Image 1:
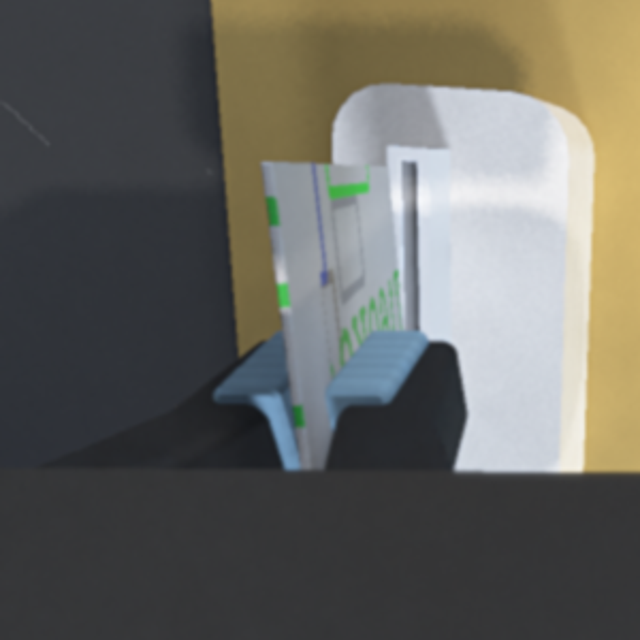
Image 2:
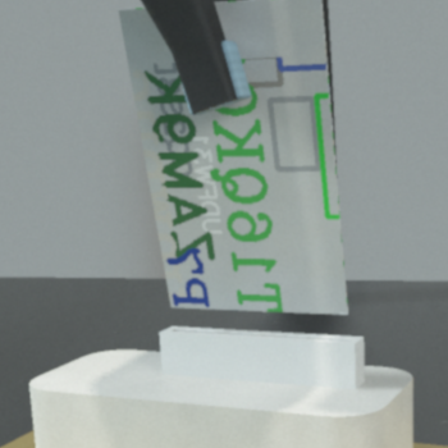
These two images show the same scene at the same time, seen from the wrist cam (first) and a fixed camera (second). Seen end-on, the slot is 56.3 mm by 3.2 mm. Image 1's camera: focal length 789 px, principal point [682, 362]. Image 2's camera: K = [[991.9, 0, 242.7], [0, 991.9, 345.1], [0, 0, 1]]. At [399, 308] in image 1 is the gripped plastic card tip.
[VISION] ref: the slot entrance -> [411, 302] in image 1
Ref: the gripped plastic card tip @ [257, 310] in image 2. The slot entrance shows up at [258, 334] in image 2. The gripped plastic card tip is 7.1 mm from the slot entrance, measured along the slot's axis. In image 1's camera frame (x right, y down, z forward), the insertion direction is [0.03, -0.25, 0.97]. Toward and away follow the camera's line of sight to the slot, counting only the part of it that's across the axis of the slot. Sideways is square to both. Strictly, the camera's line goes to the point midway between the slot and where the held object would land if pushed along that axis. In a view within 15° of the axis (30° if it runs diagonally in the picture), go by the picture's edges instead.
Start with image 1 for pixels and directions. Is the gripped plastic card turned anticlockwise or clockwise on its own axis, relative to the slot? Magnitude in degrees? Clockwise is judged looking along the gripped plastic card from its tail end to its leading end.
Anticlockwise, 4°

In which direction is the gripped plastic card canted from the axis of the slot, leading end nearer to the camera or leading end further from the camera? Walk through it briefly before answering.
If it were straight, the gripped plastic card would be seen about 24° from end-on
It's seen about 11° from end-on
Its tail end leans 24 - 11 = 13° nearer to the camera, so its leading end points further from the camera
Answer: Further
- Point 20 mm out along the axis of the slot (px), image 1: [371, 321]
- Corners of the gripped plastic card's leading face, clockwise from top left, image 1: [384, 174], [389, 174], [413, 432], [408, 432]
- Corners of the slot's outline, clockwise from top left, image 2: [170, 330], [175, 328], [352, 338], [348, 341]
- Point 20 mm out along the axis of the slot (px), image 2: [255, 266]
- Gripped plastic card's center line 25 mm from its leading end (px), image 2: [246, 230]
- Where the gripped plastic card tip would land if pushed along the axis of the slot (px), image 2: [258, 334]
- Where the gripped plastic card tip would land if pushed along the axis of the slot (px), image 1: [412, 302]

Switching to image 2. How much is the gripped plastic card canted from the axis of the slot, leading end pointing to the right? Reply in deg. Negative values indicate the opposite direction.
5

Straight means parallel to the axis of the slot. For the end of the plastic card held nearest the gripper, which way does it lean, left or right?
left
